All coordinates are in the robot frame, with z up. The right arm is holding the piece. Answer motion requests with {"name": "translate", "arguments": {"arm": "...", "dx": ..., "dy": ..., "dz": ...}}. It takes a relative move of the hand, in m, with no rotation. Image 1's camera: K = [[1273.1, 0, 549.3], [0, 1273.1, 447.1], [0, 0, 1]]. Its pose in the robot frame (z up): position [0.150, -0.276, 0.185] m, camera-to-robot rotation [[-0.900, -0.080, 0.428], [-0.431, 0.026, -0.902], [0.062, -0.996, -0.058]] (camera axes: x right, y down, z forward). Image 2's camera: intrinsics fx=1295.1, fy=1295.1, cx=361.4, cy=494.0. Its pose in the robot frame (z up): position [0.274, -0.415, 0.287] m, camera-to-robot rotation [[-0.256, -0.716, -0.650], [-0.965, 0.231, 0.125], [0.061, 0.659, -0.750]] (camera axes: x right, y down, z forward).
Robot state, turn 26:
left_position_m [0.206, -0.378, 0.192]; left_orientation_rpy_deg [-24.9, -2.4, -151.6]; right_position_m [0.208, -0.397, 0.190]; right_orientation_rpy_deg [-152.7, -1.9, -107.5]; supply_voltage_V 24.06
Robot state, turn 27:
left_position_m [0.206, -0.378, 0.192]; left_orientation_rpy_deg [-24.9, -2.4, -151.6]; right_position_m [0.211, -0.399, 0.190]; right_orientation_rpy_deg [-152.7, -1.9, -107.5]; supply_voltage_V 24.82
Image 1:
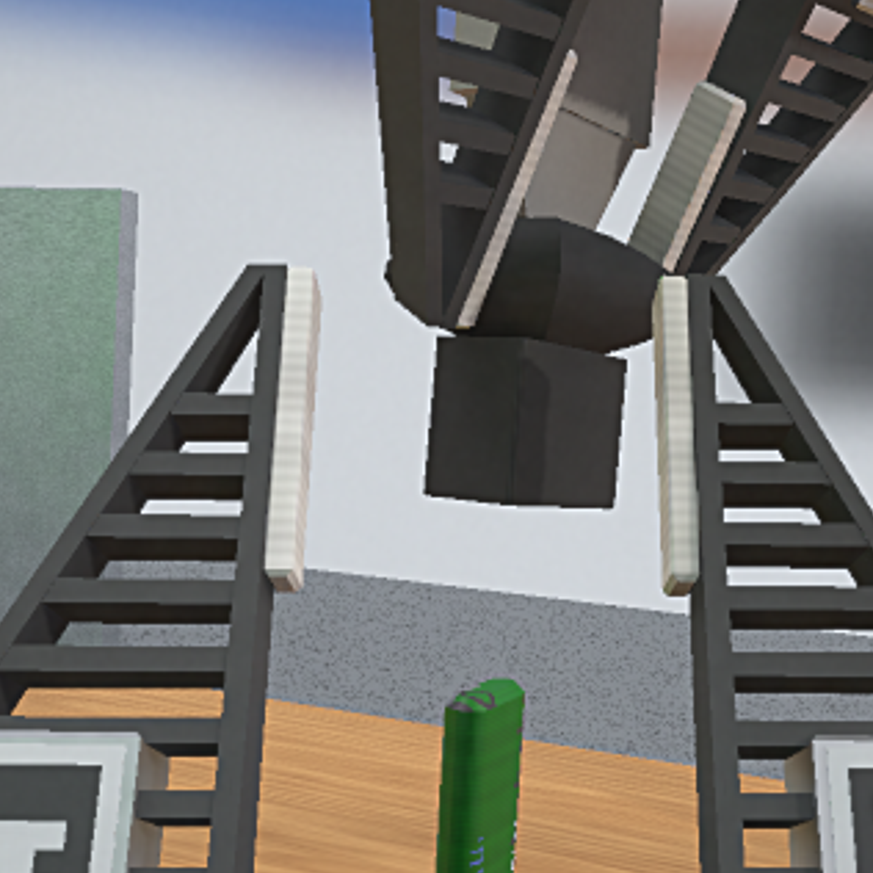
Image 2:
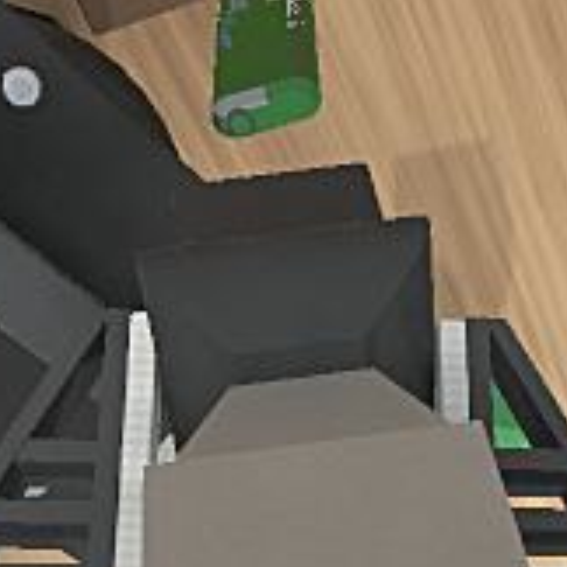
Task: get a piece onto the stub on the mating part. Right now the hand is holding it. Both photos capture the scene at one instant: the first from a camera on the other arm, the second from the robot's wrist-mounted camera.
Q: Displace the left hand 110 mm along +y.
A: {"name": "translate", "arguments": {"arm": "left", "dx": 0.000, "dy": 0.110, "dz": 0.000}}

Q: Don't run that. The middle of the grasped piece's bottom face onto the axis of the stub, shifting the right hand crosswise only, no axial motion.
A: {"name": "translate", "arguments": {"arm": "right", "dx": 0.003, "dy": 0.000, "dz": 0.000}}
